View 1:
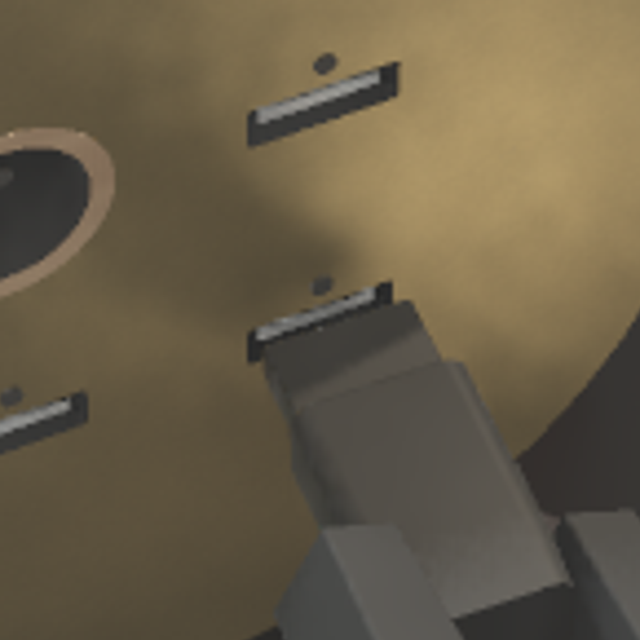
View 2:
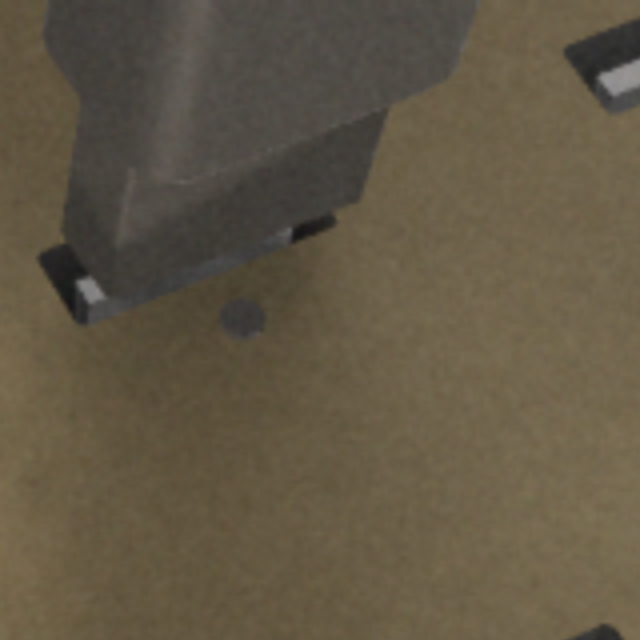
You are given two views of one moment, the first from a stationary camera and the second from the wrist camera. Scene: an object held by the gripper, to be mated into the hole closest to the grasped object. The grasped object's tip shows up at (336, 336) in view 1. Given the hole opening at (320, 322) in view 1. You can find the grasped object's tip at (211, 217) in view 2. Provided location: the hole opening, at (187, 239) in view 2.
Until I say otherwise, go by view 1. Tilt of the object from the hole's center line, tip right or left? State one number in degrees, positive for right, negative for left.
3

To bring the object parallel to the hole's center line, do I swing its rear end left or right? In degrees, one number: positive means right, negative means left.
3

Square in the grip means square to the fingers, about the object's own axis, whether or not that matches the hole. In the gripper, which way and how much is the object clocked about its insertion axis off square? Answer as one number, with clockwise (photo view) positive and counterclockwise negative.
-28°

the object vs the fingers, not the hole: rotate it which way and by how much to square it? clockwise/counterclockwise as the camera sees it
clockwise, 28°

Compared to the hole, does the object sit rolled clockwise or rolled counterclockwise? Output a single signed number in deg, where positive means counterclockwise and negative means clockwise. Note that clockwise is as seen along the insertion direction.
2

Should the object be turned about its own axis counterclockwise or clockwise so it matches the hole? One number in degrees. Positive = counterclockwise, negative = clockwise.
-2

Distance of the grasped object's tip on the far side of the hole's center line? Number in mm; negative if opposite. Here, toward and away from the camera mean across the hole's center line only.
-1.5

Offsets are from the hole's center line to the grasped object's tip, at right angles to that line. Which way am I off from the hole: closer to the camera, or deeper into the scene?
Closer to the camera.
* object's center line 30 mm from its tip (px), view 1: (477, 617)
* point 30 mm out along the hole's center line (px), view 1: (480, 592)
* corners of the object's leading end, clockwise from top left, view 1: (261, 344), (410, 295), (411, 327), (263, 376)
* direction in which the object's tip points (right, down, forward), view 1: [-0.36, -0.72, 0.59]
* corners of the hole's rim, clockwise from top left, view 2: (33, 254), (292, 153), (341, 224), (79, 329)
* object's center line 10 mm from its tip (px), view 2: (255, 29)
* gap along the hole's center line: 3.0 mm
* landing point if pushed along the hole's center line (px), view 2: (203, 266)
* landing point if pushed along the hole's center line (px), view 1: (321, 309)

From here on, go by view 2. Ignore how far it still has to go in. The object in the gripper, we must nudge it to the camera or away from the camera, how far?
Away from the camera, 1.3 mm.

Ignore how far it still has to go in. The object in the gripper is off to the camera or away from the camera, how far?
To the camera, 1.3 mm.

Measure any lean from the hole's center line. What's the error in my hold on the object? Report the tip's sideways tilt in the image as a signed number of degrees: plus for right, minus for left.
-3°

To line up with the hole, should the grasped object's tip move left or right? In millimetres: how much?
left, 0.9 mm
